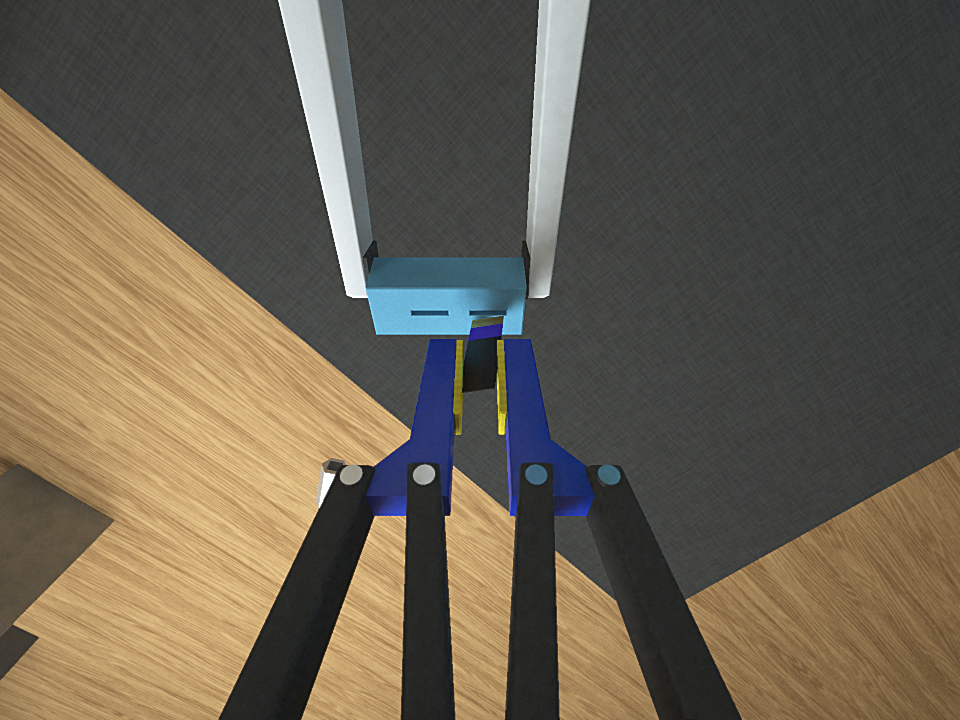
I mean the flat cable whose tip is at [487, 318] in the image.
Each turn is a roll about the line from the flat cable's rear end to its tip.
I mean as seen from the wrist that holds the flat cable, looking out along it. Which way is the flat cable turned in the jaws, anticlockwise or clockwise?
Anticlockwise

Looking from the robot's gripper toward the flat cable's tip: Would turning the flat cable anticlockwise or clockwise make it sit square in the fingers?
Clockwise

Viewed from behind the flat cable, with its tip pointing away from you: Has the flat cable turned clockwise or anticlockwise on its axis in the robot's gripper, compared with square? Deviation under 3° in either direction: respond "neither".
Anticlockwise

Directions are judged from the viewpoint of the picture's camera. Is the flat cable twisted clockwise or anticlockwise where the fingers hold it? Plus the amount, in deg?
15° anticlockwise
